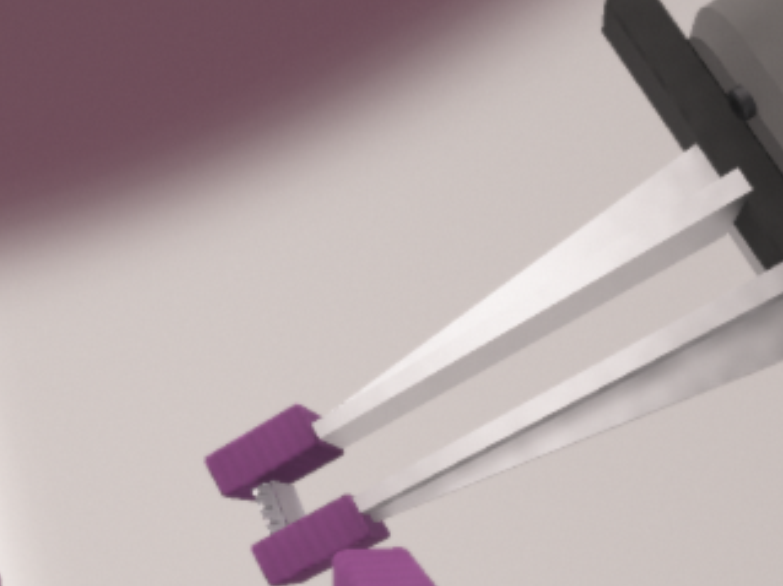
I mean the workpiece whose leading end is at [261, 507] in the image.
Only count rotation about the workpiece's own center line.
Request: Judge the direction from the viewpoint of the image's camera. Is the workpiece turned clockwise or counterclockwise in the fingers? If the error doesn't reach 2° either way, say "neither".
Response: clockwise

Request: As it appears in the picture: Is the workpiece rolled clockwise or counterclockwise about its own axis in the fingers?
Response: clockwise
